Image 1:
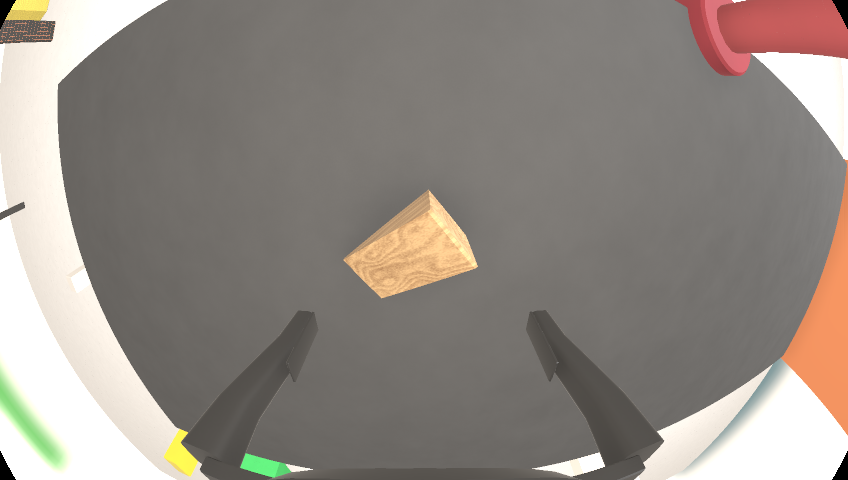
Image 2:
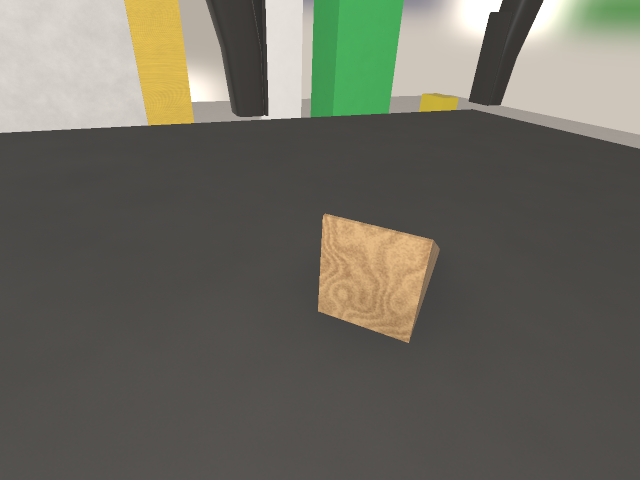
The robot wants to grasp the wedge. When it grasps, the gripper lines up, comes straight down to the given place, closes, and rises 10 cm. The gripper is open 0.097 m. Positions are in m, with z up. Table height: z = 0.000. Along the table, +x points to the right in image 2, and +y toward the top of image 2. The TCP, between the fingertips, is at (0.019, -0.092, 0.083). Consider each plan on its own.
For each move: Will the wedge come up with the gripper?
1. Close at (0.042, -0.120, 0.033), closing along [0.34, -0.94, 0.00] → No
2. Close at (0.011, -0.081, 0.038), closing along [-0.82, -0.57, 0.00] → No
